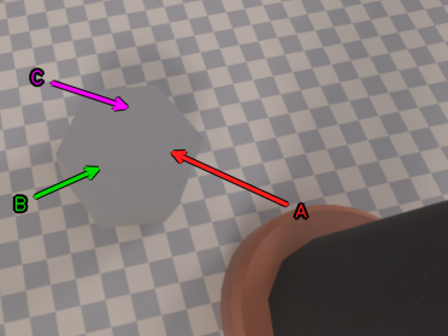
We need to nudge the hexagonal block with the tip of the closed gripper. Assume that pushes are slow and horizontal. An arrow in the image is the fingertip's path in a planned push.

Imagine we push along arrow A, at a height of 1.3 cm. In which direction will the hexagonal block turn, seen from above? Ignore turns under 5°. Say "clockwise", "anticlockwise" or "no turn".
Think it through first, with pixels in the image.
The push goes from [286, 204] to [173, 153].
In the image, it goes mostly left.
The center of mass is at [127, 159].
The push's line passes above the center of mass.
Pushing left, above the center of mass, turns it counterclockwise.
Answer: anticlockwise
